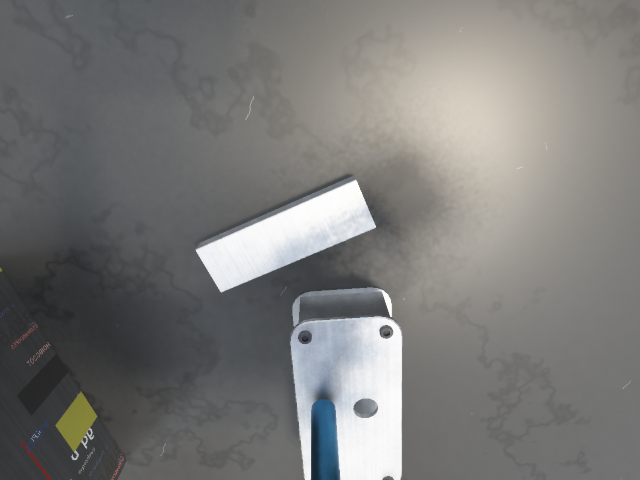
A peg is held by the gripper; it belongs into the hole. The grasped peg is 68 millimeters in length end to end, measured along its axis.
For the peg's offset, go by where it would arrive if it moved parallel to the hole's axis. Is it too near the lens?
Yes
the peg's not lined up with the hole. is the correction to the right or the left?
to the right
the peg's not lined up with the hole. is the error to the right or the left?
to the left
